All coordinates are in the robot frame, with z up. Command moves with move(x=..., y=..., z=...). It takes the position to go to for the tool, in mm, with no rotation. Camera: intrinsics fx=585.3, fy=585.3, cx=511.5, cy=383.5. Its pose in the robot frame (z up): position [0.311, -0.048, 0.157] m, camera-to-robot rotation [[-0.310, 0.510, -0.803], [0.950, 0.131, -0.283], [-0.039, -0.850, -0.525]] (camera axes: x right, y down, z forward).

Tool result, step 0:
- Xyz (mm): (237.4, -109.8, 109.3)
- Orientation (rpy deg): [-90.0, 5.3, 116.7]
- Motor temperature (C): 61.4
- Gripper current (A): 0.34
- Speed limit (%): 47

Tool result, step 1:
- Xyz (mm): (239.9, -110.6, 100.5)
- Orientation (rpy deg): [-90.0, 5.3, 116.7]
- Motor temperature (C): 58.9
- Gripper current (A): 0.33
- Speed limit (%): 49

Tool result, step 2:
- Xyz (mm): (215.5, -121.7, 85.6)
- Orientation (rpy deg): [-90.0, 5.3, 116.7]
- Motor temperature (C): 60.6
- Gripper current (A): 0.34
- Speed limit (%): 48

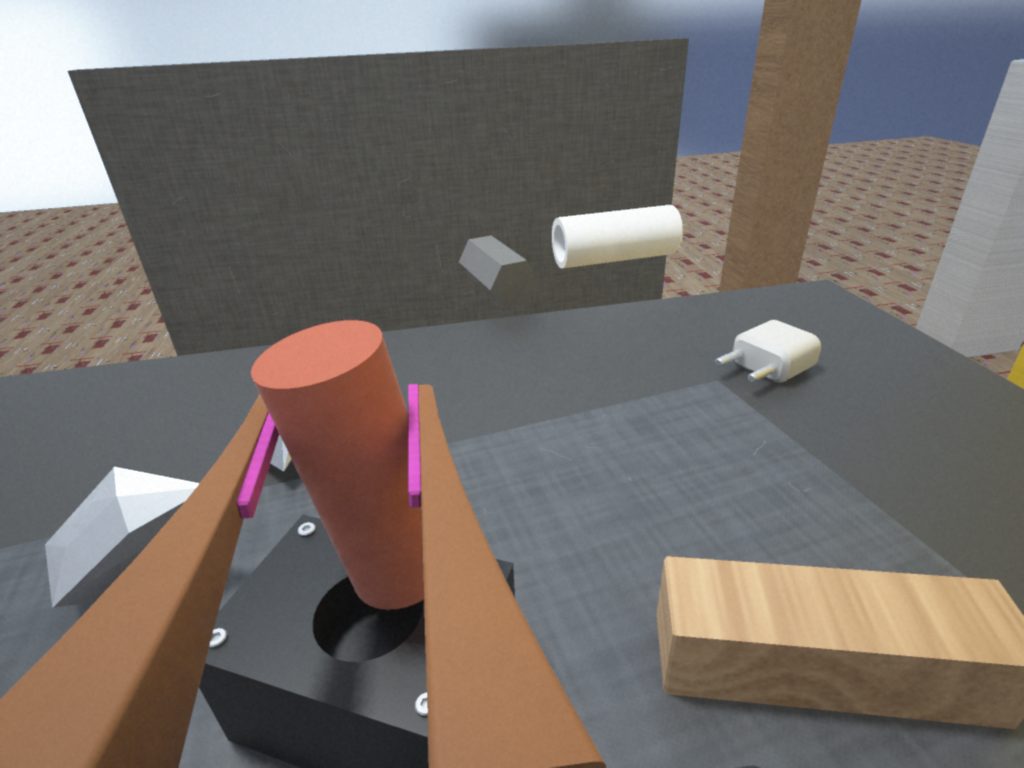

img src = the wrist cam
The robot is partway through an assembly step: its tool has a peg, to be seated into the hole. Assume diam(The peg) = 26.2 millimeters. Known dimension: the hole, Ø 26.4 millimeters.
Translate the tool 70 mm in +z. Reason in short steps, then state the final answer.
Now at (215.5, -121.7, 85.6)
Move by (0.0, 0.0, 70.0)
x: 215.5 + 0.0 = 215.5
y: -121.7 + 0.0 = -121.7
z: 85.6 + 70.0 = 155.6
So: move(x=215.5, y=-121.7, z=155.6)
